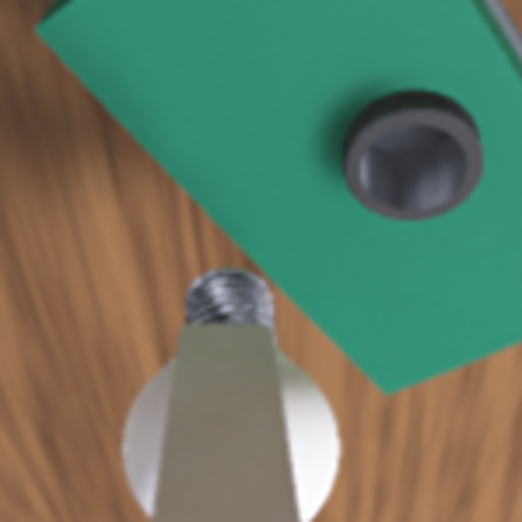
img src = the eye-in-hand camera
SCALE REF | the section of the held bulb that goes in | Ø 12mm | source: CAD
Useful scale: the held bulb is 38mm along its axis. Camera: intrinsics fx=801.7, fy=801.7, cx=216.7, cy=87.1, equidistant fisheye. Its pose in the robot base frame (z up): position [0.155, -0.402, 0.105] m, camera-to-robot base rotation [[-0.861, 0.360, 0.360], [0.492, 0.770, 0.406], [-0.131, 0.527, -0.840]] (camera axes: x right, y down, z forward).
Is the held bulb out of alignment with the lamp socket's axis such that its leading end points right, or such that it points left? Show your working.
Leading end at [229, 299]
10 mm back along its center line: [229, 349]
If it were straight, that would be at [219, 355]
The difference has a component of 10.2 px right
At about 7.81 px/mm, that's 10.2 / 7.81 = 1.3 mm
Its back end leans asin(1.3 / 10) = 7° that way, so its leading end points left
Answer: left
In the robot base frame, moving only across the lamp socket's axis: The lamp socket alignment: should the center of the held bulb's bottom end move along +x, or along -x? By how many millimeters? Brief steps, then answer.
Move right ≈ 23.3 mm, along [-0.89, 0.46, 0.00]
Move to the far side ≈ -20.3 mm, along [0.46, 0.89, 0.00]
x: 23.3 × -0.89 + -20.3 × 0.46 = -30.1 mm
Answer: -x, 30.1 mm
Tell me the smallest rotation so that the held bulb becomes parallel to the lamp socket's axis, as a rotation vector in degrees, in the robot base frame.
[-3, 10, 0]
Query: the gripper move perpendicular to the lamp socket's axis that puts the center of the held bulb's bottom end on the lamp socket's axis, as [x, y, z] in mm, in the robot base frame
[-30.0, -7.3, 0.0]
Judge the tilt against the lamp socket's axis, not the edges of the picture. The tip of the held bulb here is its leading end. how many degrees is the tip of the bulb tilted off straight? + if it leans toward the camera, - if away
-7°
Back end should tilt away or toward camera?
away
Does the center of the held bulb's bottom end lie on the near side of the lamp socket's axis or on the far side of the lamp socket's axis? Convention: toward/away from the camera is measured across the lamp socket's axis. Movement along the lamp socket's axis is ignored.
far side
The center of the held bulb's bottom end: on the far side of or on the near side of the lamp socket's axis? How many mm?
far side, 20.3 mm
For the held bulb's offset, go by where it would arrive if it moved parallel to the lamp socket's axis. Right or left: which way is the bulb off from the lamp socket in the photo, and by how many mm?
Left, 23.3 mm
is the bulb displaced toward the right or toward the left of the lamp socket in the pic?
toward the left
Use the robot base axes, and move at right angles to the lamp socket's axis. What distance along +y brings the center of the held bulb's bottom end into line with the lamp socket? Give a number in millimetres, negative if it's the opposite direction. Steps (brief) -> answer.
Move right ≈ 23.3 mm, along [-0.89, 0.46, 0.00]
Move to the far side ≈ -20.3 mm, along [0.46, 0.89, 0.00]
y: 23.3 × 0.46 + -20.3 × 0.89 = -7.3 mm
Answer: -7.3
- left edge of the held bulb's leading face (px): [187, 299]
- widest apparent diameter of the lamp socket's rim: 108 px
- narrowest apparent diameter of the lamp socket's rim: 85 px
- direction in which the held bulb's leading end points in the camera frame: [0.01, -0.42, 0.91]
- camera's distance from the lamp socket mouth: 10.1 cm
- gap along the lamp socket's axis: 4.5 mm
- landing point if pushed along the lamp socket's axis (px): [232, 276]
